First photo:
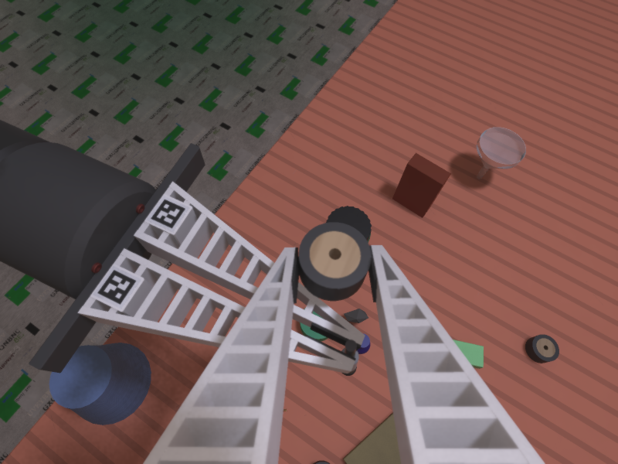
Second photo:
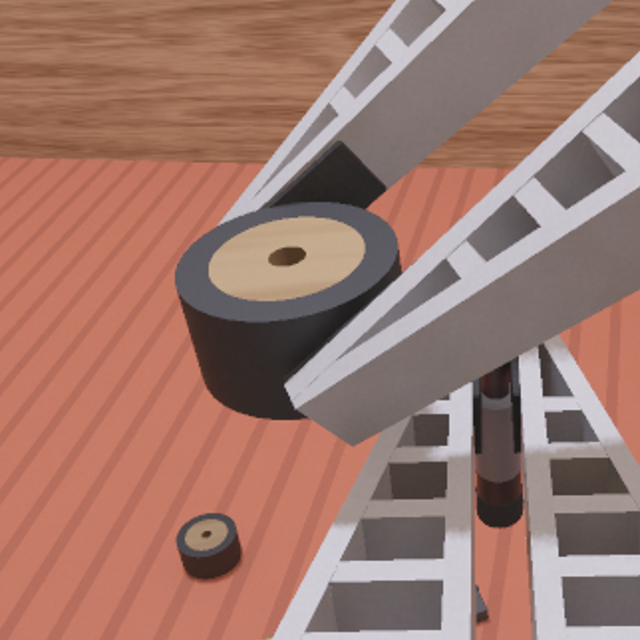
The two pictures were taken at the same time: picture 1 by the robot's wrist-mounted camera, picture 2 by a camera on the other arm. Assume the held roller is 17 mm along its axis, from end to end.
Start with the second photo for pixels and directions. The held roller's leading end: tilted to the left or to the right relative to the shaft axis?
Right
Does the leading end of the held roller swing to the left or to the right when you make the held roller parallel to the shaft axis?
Left
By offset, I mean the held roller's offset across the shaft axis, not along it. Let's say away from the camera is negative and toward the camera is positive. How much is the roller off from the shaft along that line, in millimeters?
+17 mm
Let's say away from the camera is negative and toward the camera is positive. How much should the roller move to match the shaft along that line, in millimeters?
-17 mm
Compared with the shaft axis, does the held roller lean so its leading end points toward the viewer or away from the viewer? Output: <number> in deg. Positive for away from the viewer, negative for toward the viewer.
-5.0
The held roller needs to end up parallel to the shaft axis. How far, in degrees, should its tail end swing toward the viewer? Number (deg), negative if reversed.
5.0
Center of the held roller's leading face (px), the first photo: [331, 269]
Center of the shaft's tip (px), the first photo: [351, 345]
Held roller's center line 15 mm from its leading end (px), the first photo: [334, 256]
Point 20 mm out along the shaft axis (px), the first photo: [352, 334]
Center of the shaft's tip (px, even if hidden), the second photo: [492, 285]
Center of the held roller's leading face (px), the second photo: [308, 354]
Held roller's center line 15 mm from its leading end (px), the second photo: [289, 269]
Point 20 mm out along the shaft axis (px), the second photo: [489, 181]
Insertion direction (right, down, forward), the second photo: [0.04, 0.76, 0.65]
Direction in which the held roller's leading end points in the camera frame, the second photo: [0.08, 0.81, 0.58]
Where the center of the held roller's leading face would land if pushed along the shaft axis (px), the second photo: [312, 375]
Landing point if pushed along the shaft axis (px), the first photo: [332, 272]
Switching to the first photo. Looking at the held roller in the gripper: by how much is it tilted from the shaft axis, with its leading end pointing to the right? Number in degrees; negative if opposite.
-5.3
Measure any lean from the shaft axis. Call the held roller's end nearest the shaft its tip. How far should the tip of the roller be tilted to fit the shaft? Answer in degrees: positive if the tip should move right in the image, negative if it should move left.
+5.3°
